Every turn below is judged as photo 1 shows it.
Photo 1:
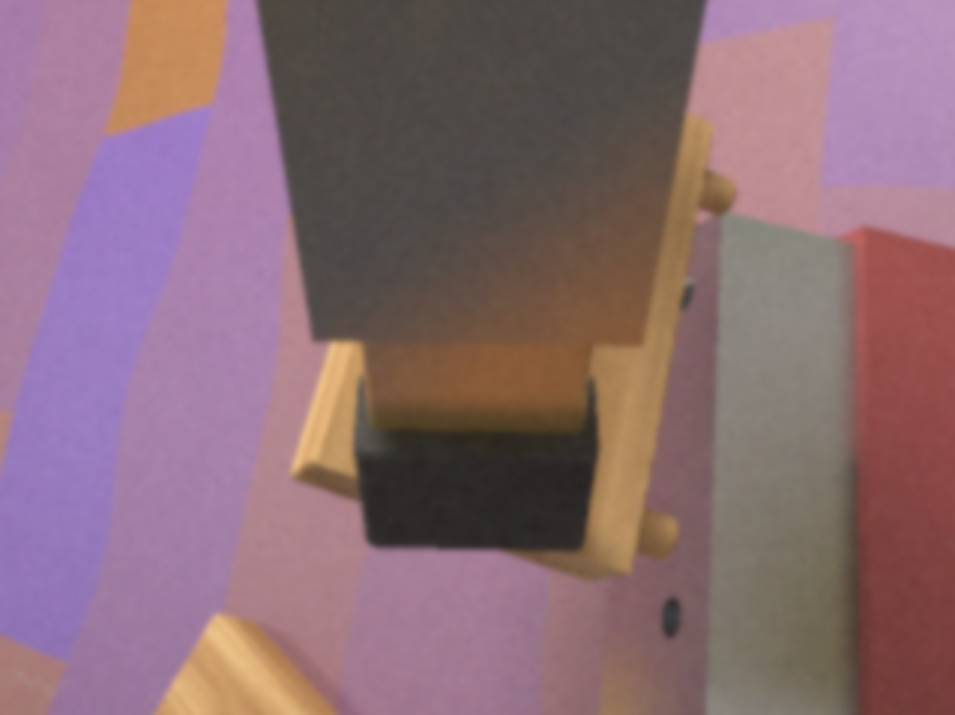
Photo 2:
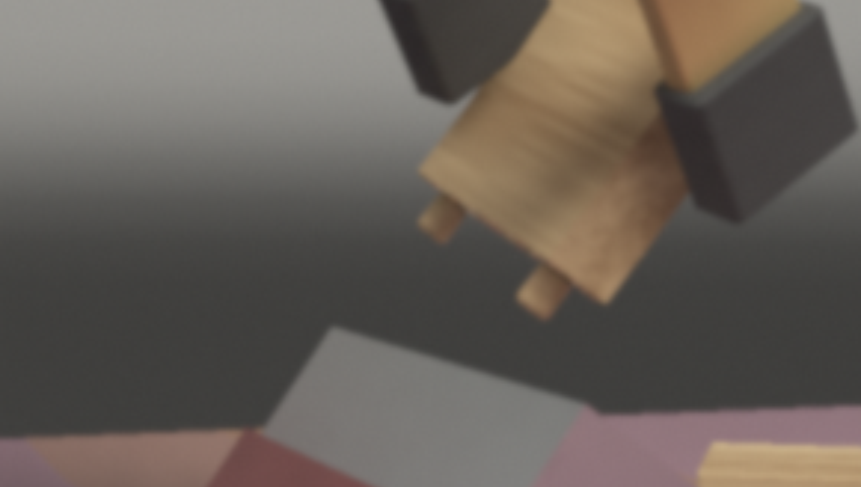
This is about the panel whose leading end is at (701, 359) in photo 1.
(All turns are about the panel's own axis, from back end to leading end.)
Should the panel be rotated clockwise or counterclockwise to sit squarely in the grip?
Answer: counterclockwise
